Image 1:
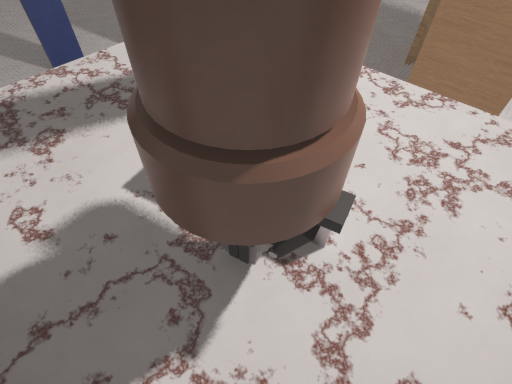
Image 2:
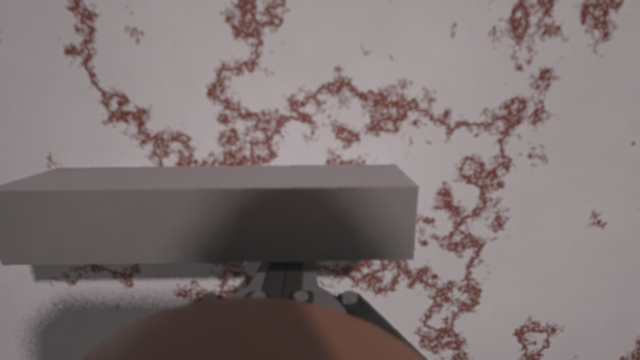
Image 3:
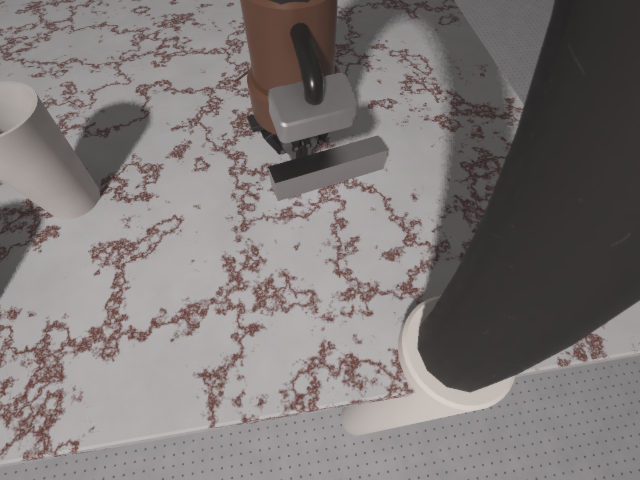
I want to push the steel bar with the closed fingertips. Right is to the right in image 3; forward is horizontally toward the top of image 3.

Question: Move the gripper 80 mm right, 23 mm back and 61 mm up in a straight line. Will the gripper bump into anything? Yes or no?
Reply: Yes
